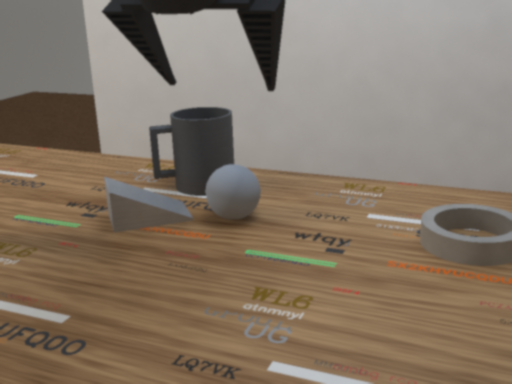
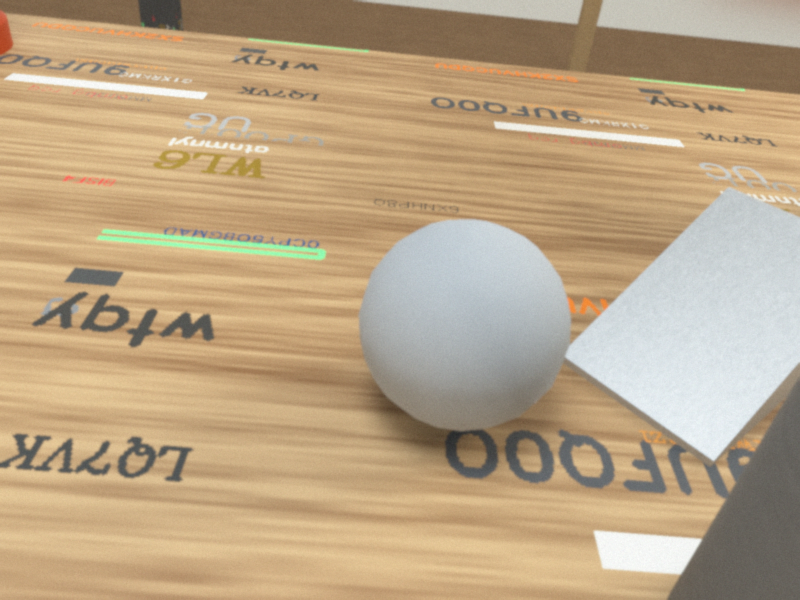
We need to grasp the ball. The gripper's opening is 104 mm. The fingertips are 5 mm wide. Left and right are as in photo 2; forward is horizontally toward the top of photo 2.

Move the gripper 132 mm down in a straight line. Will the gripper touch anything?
No
